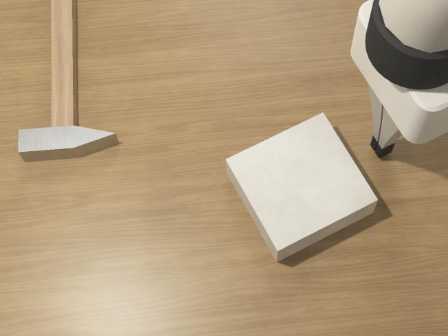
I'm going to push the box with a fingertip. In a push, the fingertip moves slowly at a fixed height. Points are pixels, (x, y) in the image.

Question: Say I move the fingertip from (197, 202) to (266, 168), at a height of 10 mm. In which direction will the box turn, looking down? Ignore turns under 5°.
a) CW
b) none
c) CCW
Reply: a
